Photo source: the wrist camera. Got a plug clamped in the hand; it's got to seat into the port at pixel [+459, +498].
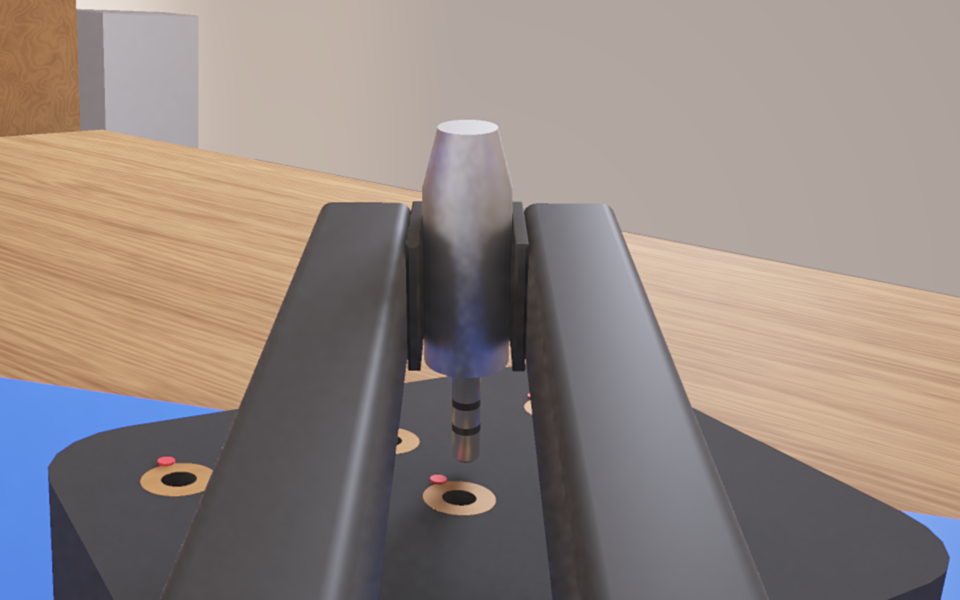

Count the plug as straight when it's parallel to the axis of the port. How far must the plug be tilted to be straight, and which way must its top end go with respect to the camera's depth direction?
7 degrees, top end away from the camera
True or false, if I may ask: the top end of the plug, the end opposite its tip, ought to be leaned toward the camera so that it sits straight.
False
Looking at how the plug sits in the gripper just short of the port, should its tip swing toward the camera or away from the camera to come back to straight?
Its tip should swing 7° toward the camera.
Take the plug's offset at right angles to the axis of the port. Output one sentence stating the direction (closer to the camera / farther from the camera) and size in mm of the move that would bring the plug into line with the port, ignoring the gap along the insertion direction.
Move it 8.2 mm closer to the camera.
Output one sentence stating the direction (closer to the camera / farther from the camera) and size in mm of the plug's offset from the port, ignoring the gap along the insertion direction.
The plug is 8.2 mm farther from the camera.
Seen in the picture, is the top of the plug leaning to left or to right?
left
